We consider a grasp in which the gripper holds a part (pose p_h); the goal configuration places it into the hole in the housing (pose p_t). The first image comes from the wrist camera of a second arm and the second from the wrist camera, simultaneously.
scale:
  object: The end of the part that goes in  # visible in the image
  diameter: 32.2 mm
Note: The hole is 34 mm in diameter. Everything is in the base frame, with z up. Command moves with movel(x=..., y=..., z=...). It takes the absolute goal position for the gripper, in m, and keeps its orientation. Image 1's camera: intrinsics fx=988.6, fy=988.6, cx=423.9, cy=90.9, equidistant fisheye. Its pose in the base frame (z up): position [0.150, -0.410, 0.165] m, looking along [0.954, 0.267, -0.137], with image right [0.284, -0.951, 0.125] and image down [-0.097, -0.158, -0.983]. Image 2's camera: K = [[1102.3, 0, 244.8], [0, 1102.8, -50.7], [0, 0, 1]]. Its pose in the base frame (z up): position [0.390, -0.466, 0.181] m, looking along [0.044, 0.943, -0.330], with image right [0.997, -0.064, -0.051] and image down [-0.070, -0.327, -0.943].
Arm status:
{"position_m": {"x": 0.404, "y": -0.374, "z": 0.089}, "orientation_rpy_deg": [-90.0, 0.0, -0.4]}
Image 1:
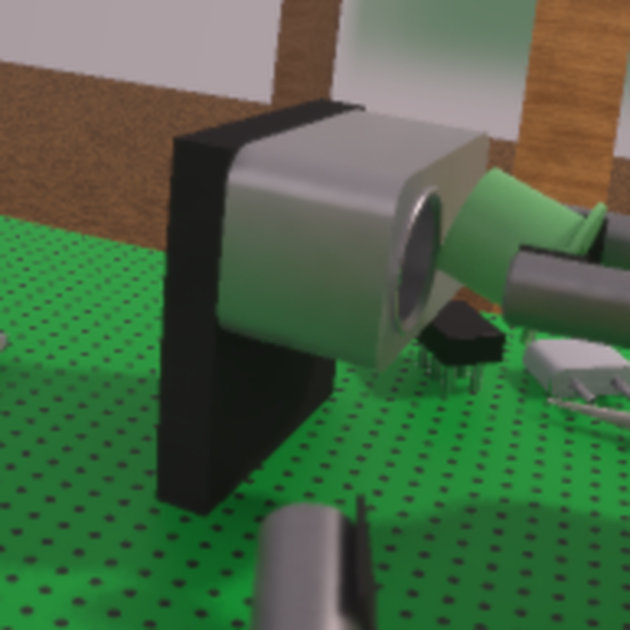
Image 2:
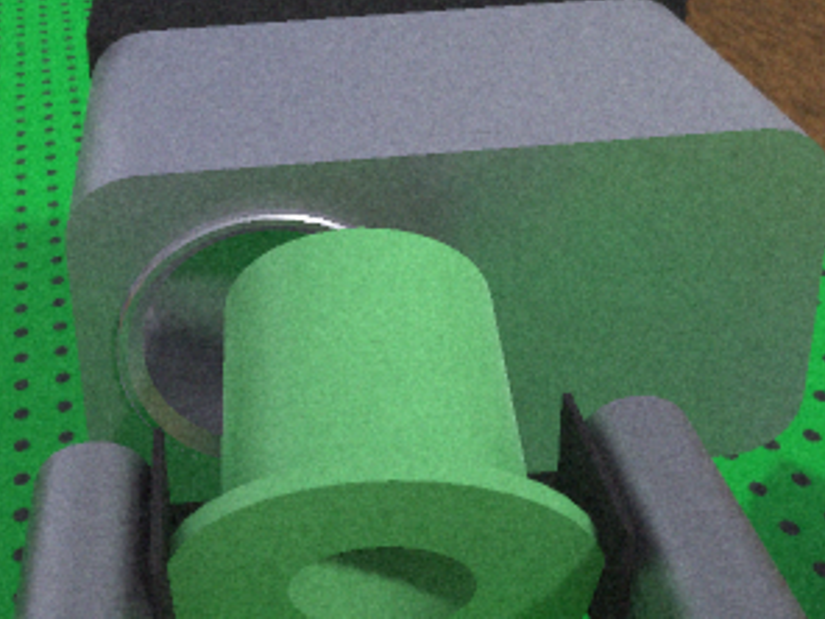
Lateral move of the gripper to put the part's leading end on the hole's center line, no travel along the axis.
movel(x=0.394, y=-0.374, z=0.078)
